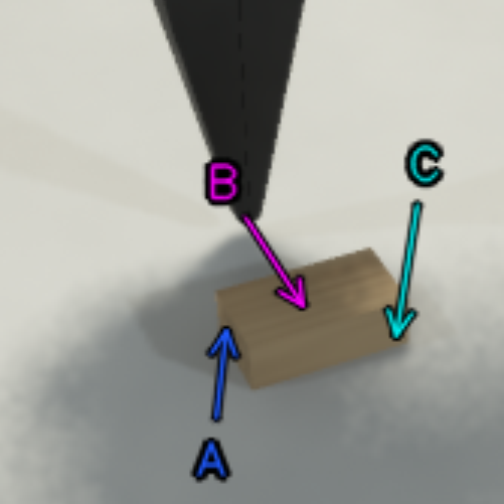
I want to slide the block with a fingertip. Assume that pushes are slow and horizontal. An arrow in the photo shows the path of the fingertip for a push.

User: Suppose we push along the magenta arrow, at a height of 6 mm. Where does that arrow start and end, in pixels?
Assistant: From [245, 217] to [302, 305]

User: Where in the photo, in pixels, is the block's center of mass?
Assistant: [313, 317]

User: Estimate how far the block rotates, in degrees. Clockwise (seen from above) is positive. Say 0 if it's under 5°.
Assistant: 0
